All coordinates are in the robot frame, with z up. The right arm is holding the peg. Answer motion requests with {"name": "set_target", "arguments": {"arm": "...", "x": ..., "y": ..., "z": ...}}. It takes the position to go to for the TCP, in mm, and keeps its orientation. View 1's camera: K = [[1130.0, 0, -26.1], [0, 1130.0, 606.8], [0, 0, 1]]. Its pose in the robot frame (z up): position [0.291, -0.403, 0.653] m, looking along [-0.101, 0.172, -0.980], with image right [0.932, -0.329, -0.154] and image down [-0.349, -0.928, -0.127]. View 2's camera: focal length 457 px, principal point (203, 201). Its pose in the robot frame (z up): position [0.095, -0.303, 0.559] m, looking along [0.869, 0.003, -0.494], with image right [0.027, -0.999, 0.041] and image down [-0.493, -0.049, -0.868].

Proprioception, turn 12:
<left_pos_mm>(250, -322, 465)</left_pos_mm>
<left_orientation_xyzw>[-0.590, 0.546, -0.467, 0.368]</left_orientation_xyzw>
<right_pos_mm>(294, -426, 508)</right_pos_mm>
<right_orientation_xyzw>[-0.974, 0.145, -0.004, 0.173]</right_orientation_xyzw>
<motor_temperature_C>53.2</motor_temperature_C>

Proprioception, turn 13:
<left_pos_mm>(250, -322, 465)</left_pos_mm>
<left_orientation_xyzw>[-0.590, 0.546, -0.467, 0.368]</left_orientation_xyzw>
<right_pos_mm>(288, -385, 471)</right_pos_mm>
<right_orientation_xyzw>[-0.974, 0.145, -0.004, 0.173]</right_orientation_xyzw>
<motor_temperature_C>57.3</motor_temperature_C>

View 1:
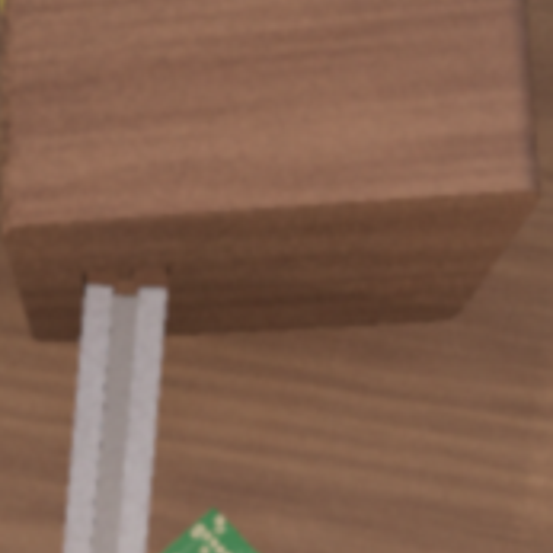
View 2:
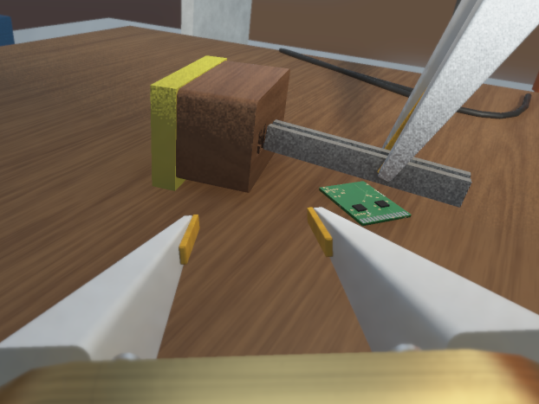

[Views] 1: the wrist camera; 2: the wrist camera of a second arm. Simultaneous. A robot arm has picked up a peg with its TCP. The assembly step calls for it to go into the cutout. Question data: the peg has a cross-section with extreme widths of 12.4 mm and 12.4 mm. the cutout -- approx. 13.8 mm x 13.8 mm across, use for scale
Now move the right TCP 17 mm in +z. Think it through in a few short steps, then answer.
Now at (288, -385, 471)
Move by (0, 0, 17)
x: 288 + 0 = 288
y: -385 + 0 = -385
z: 471 + 17 = 488
So: {"name": "set_target", "arguments": {"arm": "right", "x": 288, "y": -385, "z": 488}}

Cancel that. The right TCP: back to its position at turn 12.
{"name": "set_target", "arguments": {"arm": "right", "x": 294, "y": -426, "z": 508}}
